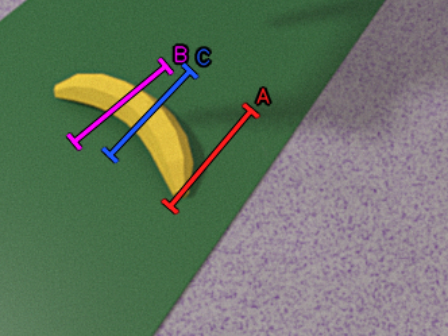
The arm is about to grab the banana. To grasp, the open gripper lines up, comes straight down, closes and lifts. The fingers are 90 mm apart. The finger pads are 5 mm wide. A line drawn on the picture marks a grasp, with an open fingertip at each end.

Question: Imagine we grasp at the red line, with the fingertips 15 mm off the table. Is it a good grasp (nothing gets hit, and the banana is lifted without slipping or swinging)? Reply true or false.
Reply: false
